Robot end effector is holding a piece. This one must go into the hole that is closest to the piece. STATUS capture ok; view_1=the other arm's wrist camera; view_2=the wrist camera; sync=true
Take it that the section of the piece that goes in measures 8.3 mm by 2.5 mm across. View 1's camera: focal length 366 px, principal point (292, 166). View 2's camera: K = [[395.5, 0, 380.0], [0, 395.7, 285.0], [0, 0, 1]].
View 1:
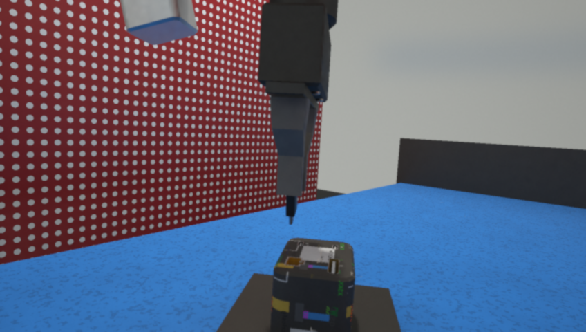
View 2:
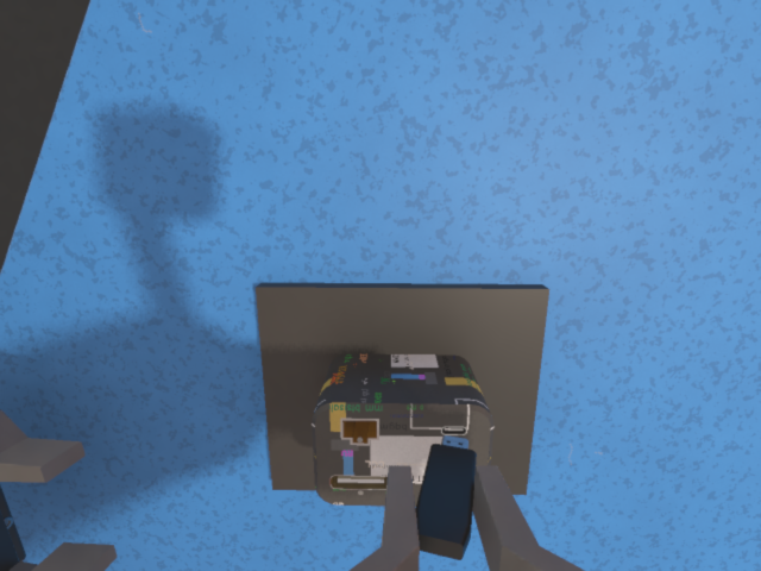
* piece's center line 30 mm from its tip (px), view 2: (443, 514)
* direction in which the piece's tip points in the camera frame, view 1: [-0.03, 0.94, 0.34]

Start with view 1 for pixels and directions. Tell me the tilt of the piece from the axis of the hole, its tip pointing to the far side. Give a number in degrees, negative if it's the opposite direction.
14
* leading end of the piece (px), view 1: (291, 221)
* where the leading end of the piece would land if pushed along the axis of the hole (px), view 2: (449, 413)
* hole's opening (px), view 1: (300, 243)
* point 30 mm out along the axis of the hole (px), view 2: (470, 495)
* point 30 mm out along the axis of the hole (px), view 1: (303, 198)
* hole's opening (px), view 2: (454, 430)
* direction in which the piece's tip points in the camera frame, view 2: [0.27, -0.25, 0.93]

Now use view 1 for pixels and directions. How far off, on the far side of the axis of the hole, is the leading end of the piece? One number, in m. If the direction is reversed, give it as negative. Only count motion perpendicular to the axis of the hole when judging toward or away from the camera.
-0.001

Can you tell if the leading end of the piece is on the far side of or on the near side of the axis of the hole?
near side
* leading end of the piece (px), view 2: (455, 439)
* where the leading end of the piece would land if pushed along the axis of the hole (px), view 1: (289, 243)

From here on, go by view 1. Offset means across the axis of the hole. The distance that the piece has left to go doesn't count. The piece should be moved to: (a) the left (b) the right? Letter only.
b

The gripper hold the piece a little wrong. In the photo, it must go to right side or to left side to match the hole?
Right side
